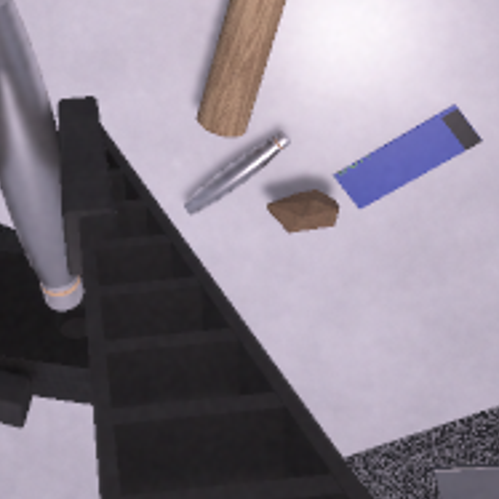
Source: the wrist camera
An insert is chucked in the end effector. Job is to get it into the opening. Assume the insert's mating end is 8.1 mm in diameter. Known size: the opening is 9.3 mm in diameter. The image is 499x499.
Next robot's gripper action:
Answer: Tilt the insert's tail end 5 degrees right and 7 degrees to the near side, pivoting on its tip. Shift the insert 1.8 mm right and 4.2 mm to the far side. Then guide it straight in.
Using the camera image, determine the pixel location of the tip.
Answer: (64, 294)
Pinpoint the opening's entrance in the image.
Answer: (76, 319)
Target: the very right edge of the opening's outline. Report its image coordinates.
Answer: (96, 315)
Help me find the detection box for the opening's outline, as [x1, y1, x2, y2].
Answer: [55, 300, 96, 338]
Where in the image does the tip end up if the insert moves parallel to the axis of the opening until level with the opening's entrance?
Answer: (70, 337)
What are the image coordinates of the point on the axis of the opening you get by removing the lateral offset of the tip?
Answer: (70, 275)
